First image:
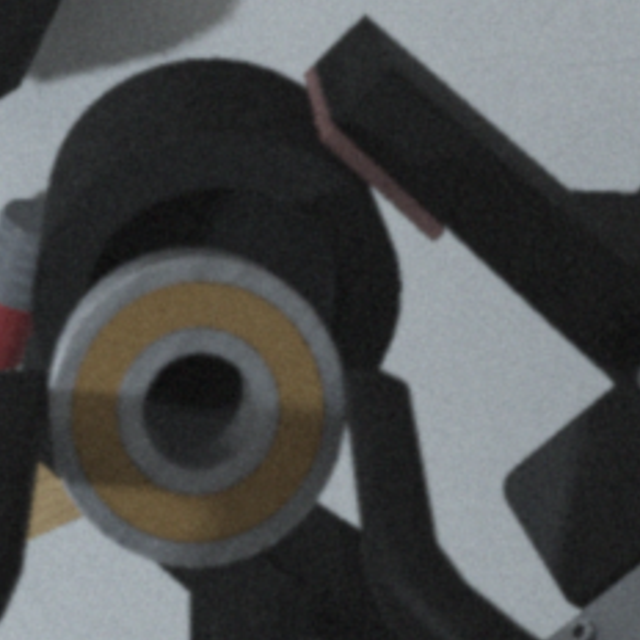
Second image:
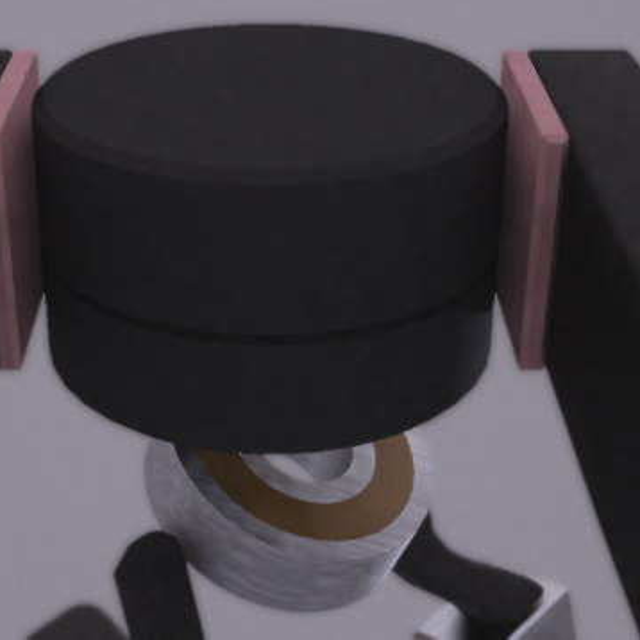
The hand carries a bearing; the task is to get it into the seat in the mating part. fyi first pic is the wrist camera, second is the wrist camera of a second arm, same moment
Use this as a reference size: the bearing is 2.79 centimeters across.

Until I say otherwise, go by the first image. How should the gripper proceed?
Tilt the bearing's back end 5° left and 24° away from the camera, pivoting on its leading end. Shift the bearing 3.8 mm right and 0.7 mm towards the camera. Then guide it straight in.
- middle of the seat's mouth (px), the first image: (218, 305)
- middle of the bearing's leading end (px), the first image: (190, 389)
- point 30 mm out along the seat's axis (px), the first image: (241, 497)
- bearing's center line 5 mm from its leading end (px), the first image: (195, 401)
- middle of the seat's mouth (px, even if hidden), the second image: (269, 328)
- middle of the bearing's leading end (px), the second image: (303, 438)
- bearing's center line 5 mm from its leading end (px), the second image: (286, 469)
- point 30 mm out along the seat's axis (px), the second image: (269, 587)
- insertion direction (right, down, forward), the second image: [0.00, -0.93, -0.37]
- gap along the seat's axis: 13.4 mm
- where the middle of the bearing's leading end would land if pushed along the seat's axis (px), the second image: (304, 318)
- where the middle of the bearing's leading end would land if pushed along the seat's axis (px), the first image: (185, 314)
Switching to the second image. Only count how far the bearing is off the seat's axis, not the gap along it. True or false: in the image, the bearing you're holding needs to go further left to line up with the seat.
True
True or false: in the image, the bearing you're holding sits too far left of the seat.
False
